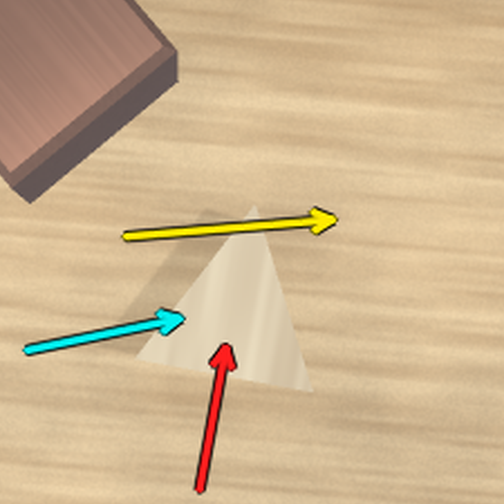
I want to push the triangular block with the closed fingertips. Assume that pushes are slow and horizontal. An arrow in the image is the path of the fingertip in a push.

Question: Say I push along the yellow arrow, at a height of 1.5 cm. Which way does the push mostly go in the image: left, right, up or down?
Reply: right

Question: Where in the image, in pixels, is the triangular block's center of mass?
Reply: (231, 319)

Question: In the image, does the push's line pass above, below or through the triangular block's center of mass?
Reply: Above it

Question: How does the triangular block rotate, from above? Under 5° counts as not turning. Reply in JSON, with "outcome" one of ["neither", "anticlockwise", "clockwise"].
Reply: {"outcome": "clockwise"}
